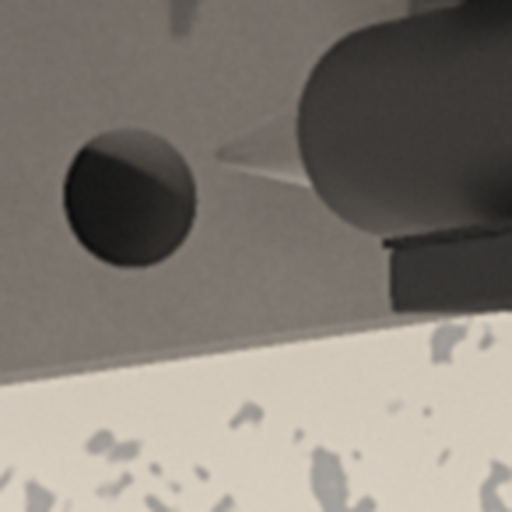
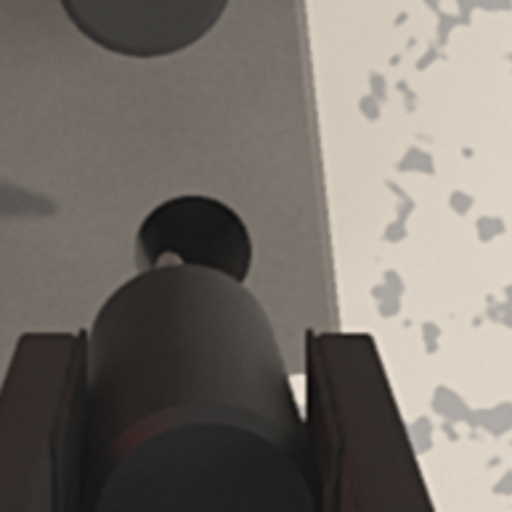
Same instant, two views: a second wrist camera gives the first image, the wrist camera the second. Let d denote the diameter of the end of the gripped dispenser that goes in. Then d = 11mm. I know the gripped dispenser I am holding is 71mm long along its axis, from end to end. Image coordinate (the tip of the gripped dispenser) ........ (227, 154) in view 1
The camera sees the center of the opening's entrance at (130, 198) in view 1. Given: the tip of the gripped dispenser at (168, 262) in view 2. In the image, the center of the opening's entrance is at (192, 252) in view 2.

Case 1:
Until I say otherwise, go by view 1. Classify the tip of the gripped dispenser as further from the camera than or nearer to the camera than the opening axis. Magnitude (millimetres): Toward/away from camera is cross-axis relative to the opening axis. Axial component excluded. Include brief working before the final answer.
View 1: tip at (227, 154), opening at (130, 198)
View 2: tip at (168, 262), opening at (192, 252)
Let g be the gap along the axis, d the offset away from view 1's camera, and s the offset downward in view 1
s ≈ -1.6 mm
In view 1 it looks 9.2 mm out along the axis: 0.34 g + 0.94 d + 0.01 s = 9.2
In view 2 it looks 1.1 mm out along the axis: 0.23 g - 0.94 d - 0.25 s = 1.1
Solving: g = 17.4 mm, d = 3.5 mm
Answer: 3.5 mm further
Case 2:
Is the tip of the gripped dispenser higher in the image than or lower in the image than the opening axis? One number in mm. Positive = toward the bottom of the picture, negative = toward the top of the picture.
-1.6
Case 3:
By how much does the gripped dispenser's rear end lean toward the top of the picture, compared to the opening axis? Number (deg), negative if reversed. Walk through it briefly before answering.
Tip at (227, 154)
50 mm back along its center line: (500, 115)
If it were straight, that would be at (498, 80)
The difference has a component of 34.3 px toward the bottom of the picture
At about 14.58 px/mm, that's 34.3 / 14.58 = 2.4 mm
Its rear end leans asin(2.4 / 50) = 3° that way, so its tip points toward the top of the picture
Answer: -3
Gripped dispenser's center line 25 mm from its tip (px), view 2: (177, 328)
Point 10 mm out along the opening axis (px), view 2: (192, 274)
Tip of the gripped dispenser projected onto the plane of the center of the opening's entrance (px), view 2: (171, 226)
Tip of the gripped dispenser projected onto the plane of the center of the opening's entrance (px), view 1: (160, 172)
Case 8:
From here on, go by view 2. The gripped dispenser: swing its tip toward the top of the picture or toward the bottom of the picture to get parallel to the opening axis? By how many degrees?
0°
